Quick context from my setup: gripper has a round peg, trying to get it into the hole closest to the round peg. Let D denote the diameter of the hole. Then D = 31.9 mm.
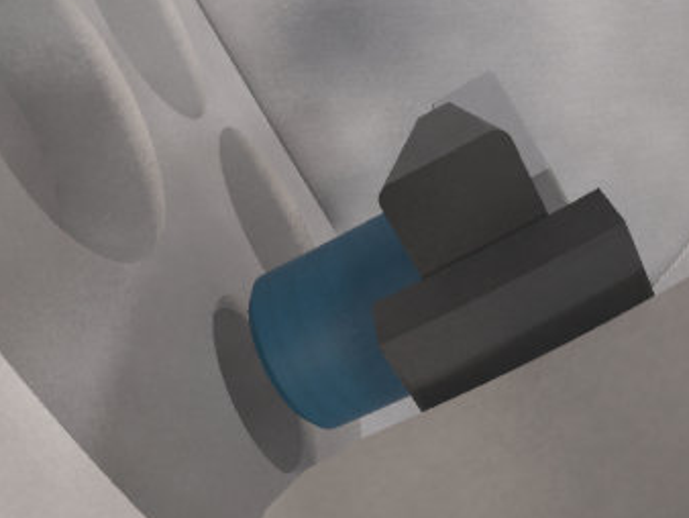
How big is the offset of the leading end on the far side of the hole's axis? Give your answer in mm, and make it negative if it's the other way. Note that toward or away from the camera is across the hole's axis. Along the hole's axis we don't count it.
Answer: 2.9

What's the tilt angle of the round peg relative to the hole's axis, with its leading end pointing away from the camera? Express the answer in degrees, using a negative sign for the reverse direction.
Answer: 4

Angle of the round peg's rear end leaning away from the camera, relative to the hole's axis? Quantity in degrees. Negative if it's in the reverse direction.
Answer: -4

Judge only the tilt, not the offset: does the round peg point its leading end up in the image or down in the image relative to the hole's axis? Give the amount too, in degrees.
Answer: Down, 1°
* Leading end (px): (290, 355)
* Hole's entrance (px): (267, 385)
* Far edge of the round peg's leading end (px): (313, 346)
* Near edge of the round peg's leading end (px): (262, 366)
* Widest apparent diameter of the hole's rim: 179 px
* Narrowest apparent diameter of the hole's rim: 63 px
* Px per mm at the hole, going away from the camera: 2.0
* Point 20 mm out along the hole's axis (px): (370, 341)

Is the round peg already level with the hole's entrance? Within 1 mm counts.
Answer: No
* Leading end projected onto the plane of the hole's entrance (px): (265, 366)
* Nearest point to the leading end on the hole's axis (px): (293, 375)
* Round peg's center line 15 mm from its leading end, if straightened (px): (366, 321)
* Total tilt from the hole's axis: 4°
